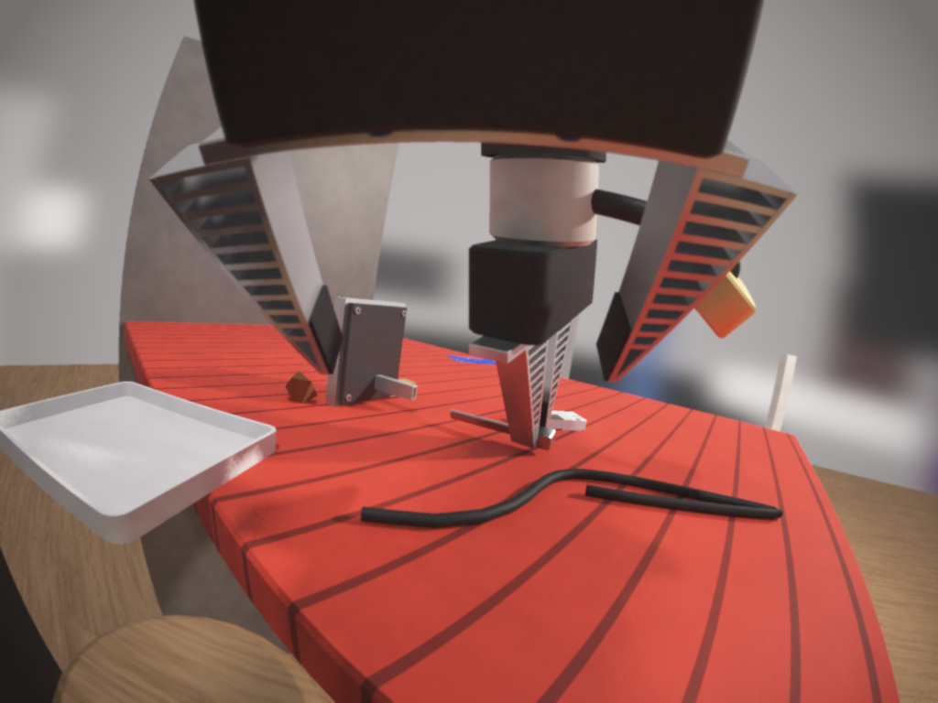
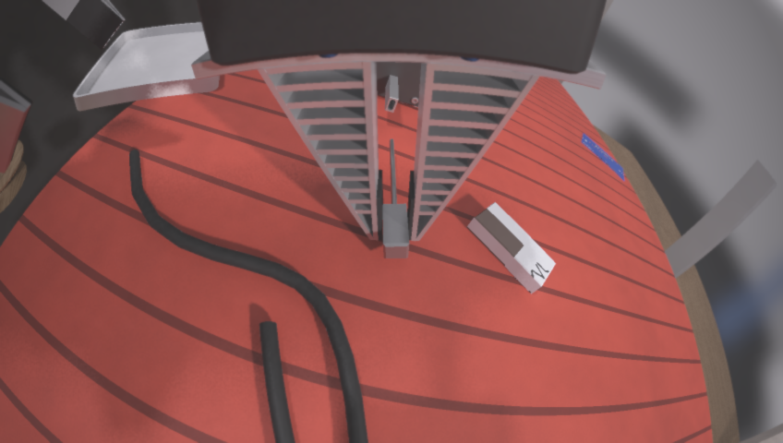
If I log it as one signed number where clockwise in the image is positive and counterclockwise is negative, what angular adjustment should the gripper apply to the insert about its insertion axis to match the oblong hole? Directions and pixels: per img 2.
17.6°
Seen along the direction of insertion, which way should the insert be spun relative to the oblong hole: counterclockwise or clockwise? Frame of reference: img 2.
It should be spun clockwise.
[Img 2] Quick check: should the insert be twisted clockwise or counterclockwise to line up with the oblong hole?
clockwise
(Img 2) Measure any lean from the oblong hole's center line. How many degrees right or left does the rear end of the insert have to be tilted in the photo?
1.5° left.
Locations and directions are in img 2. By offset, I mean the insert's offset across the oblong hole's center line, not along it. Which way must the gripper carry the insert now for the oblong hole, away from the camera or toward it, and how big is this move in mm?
Toward the camera, 9 mm.
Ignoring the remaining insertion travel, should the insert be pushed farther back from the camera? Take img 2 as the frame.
No.
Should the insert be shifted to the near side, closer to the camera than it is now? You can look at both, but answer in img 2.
Yes
